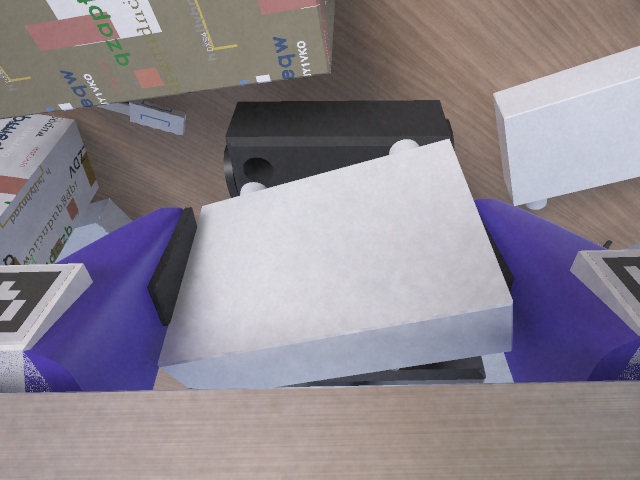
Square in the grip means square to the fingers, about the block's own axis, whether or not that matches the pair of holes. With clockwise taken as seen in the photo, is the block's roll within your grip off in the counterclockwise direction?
Yes
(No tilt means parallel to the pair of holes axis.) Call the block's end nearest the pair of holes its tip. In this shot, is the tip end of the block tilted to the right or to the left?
It's tilted to the left.
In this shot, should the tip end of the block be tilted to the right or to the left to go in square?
It should be tilted to the right.
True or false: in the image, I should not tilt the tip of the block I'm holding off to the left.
True
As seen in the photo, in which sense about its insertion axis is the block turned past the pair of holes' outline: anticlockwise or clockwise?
anticlockwise
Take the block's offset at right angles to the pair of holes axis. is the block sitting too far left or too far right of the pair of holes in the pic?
too far left
